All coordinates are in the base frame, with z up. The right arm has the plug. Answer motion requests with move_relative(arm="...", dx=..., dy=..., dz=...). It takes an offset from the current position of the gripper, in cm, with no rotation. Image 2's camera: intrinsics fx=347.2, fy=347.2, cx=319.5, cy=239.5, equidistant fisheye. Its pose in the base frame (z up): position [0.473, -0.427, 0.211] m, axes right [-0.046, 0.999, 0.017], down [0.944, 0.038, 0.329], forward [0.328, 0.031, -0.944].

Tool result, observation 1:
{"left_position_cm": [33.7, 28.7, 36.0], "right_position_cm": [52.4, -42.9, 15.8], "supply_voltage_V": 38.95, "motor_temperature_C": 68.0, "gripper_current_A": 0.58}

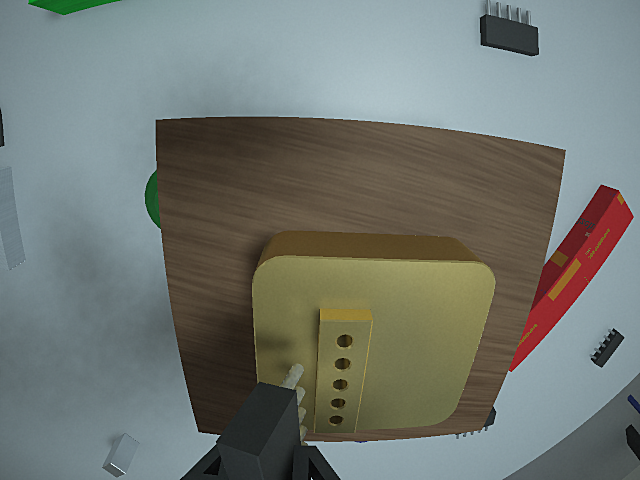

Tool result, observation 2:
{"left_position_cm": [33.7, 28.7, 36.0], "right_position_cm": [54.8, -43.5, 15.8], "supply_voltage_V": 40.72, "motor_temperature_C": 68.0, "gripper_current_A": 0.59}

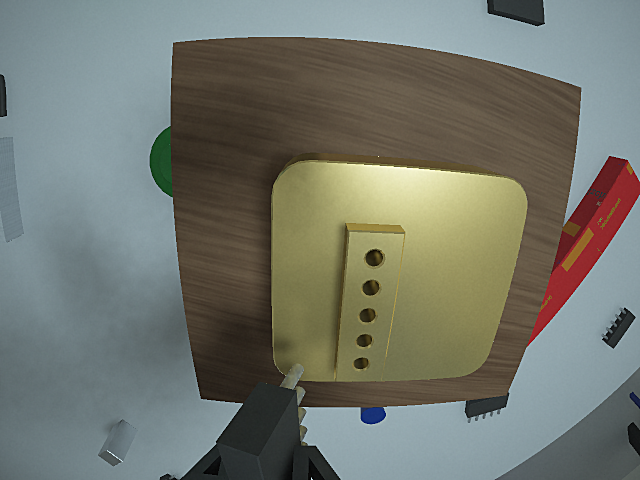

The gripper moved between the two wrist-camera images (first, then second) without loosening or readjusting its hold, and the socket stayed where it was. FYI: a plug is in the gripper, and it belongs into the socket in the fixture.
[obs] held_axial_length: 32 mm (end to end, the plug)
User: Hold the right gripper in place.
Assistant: move_relative(arm="right", dx=0.0, dy=0.0, dz=0.0)
